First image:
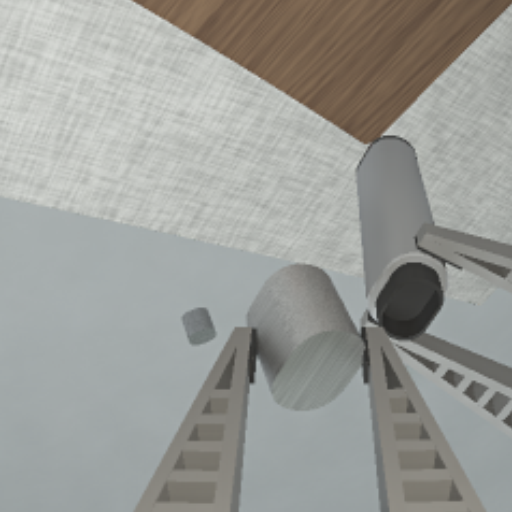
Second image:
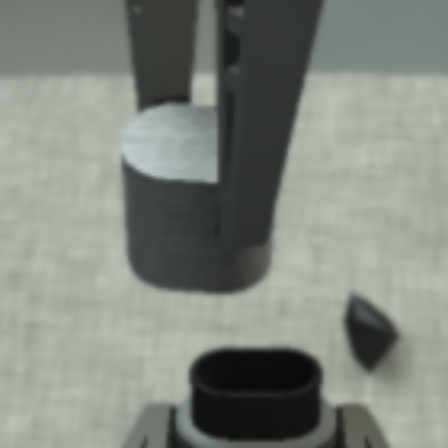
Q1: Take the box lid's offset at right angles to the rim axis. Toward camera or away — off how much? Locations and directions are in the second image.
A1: 32 mm away from the camera.
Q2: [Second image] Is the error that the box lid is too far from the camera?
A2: Yes
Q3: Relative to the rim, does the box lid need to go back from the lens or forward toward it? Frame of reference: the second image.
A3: Forward toward the lens, 32 mm.
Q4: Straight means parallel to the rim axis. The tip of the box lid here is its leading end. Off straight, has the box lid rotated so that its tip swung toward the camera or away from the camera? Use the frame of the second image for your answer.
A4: Away from the camera
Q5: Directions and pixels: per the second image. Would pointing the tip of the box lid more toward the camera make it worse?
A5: No
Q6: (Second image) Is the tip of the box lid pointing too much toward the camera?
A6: No
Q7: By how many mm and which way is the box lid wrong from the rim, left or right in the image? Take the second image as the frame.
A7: 9 mm left
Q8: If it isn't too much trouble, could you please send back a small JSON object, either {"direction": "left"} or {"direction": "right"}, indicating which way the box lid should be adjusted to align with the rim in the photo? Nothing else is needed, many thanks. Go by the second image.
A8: {"direction": "right"}
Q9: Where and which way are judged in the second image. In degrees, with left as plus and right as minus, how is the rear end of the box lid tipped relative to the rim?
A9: -1.8°
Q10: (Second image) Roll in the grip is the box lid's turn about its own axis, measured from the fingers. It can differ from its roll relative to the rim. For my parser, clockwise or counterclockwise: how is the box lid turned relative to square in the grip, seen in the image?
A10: clockwise
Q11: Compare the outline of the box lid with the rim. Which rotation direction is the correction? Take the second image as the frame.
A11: Counterclockwise
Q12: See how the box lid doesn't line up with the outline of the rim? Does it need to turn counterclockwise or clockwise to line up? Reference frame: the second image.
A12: counterclockwise
